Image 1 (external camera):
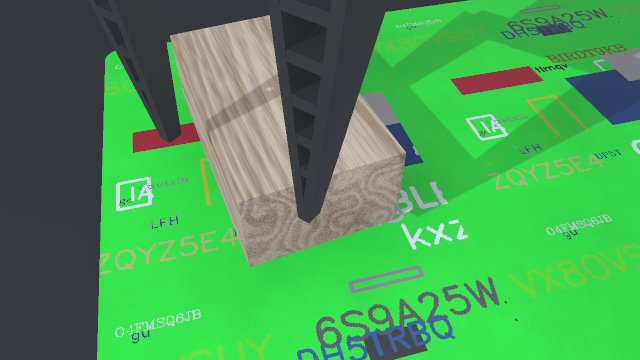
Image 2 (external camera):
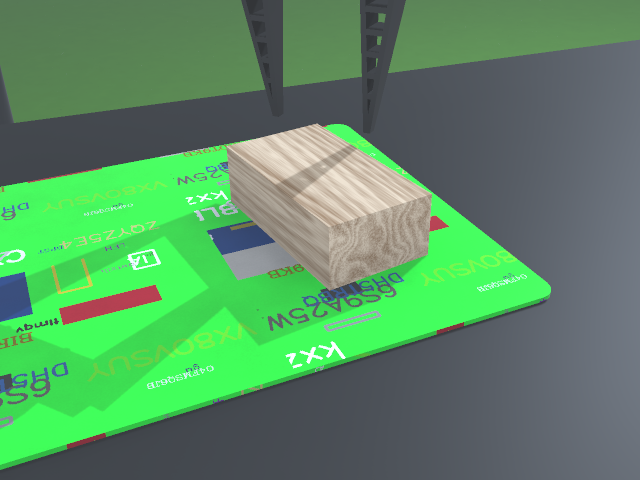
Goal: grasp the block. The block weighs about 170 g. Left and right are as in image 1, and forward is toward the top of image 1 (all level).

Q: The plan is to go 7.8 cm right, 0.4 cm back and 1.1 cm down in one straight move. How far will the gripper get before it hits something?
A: About 3.3 cm
